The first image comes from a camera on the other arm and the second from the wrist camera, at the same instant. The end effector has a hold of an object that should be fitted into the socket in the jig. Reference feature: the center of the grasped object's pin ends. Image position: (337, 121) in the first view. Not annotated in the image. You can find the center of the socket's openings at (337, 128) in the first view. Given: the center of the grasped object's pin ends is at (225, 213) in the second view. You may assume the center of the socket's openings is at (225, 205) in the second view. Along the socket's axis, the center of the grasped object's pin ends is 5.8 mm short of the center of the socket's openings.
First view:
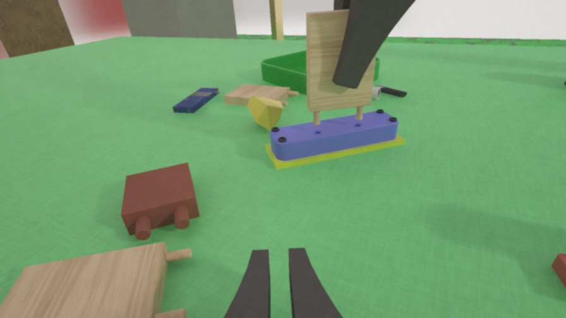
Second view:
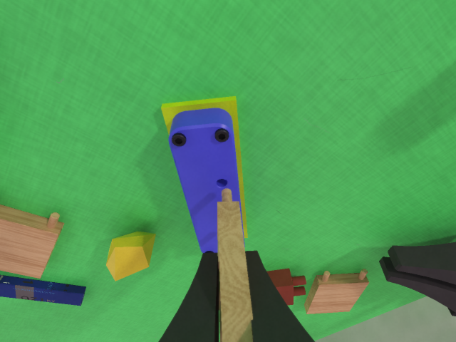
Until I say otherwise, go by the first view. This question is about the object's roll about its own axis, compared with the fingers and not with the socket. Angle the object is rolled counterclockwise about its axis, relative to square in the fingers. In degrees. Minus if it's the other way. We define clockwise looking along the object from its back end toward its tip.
-3
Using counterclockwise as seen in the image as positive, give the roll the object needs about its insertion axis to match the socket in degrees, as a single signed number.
7
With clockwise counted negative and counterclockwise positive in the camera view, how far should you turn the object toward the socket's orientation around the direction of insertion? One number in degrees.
+7°
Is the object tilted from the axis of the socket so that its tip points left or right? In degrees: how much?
0°
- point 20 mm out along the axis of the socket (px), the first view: (338, 104)
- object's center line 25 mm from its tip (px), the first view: (339, 91)
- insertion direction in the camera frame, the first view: [0.06, 0.86, 0.51]
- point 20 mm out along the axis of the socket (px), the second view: (226, 234)
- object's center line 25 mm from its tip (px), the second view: (228, 252)
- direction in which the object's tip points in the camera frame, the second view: [-0.07, -0.66, 0.75]
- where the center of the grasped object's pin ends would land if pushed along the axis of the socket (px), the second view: (225, 205)
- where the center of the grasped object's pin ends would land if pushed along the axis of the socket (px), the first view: (337, 128)
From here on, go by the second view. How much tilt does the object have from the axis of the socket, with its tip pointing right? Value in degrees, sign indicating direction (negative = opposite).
-1
